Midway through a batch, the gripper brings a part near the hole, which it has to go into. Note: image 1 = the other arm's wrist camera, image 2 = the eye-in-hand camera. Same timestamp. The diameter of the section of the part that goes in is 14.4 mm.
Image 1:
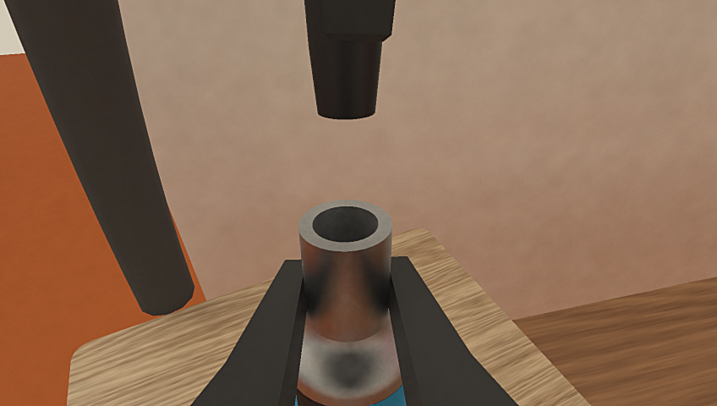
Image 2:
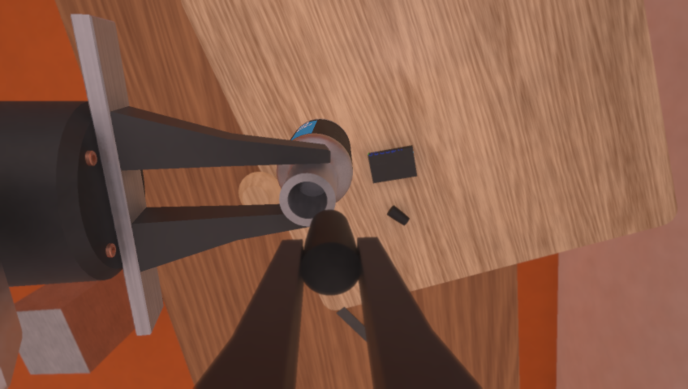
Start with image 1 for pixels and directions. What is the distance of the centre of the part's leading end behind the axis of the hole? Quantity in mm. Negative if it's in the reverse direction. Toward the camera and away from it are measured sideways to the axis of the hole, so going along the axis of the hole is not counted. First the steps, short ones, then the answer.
Image 1: leading end at (346, 111), hole at (345, 222)
Image 2: leading end at (329, 227), hole at (307, 200)
Let g be the gap along the axis, d the offset away from image 1's camera, and s the offset to the right in image 1
s ≈ 0.8 mm
In image 1 it looks 23.6 mm out along the axis: 0.84 g + 0.54 d = 23.6
In image 2 it looks 8.9 mm across the axis (right is positive): 0.97 d + 0.24 s = 8.9
Solving: g = 22.3 mm, d = 9.0 mm
So: 9.0
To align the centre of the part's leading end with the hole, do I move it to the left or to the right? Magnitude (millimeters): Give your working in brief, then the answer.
Leading end at (346, 111), hole at (345, 222)
Gap along the axis ≈ 22.4 mm
Pushed straight in, it lands at (348, 202)
Its miss has a component of 3.5 px to the right
Scale that way ≈ 4.29 px/mm
Offset = 3.5 / 4.29 = 0.8 mm
So: left, 0.8 mm
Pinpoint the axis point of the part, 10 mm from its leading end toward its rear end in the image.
(345, 61)
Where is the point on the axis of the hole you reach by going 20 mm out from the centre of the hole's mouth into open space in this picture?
(343, 137)
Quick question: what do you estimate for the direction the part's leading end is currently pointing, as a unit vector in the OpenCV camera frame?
[0.01, 0.88, 0.48]
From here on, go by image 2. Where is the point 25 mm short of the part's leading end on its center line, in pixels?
(330, 268)
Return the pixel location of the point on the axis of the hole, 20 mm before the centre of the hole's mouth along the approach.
(302, 221)
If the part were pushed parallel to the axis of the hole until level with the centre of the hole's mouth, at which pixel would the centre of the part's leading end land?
(331, 203)
